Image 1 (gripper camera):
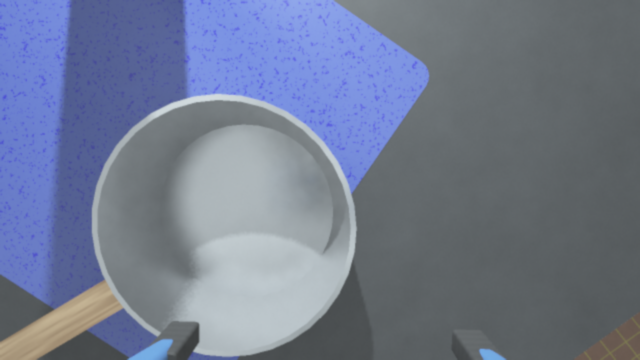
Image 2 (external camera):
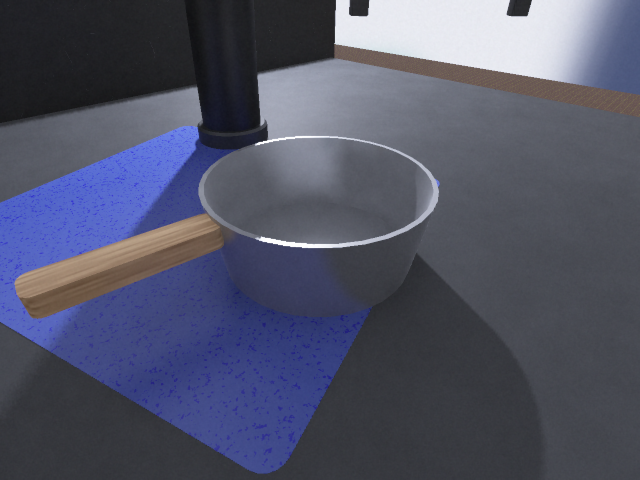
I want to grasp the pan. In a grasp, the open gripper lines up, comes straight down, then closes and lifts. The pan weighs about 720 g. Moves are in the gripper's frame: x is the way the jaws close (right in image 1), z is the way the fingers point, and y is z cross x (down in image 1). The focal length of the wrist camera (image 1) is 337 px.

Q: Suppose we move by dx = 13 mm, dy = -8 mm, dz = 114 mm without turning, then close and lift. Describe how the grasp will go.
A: It swings in the fingers, since they grip too far from its center of mass.

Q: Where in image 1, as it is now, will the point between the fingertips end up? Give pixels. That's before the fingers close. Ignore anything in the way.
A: (346, 229)

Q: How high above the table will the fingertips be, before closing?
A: 51 mm
